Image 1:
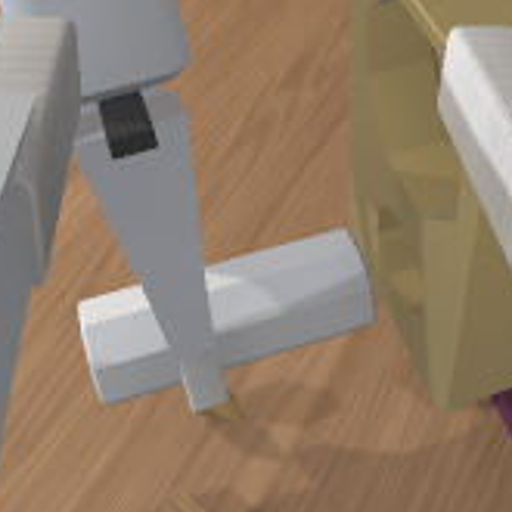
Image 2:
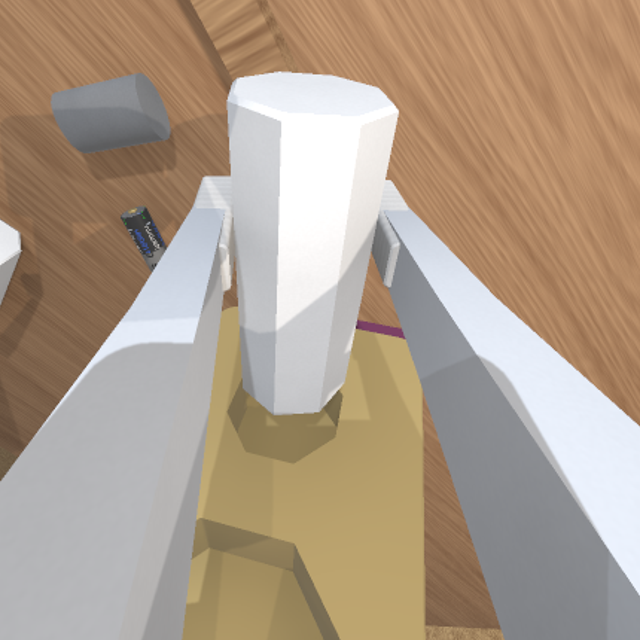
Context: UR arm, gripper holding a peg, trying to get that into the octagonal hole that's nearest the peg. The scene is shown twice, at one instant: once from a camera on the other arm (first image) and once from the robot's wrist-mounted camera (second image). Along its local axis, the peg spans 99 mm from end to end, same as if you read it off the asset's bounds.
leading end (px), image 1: (359, 276)
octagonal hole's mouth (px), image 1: (399, 260)
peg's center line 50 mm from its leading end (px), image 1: (229, 314)
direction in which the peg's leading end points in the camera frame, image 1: [0.95, -0.25, 0.21]
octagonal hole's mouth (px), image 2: (286, 403)
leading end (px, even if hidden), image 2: (293, 369)
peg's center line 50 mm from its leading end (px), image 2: (300, 264)
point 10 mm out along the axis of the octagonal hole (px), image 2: (287, 387)
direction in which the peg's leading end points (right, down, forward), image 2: [-0.09, 0.82, 0.57]
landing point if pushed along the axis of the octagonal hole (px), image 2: (292, 394)
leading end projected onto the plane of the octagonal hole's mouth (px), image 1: (397, 264)
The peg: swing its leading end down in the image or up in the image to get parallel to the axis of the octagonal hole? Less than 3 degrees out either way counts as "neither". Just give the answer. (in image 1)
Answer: neither
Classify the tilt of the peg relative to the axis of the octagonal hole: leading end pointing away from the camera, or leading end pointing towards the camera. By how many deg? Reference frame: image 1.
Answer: towards, 1 degree
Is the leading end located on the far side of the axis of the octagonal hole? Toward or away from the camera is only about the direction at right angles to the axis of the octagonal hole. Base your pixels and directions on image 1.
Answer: yes
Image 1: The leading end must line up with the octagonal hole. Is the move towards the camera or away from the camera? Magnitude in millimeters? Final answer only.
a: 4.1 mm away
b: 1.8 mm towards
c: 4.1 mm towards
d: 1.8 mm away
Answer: c
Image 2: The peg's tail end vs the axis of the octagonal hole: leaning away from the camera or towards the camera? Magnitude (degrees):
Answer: towards, 1 degree
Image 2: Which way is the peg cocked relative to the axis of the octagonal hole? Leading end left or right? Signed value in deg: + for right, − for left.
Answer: -1
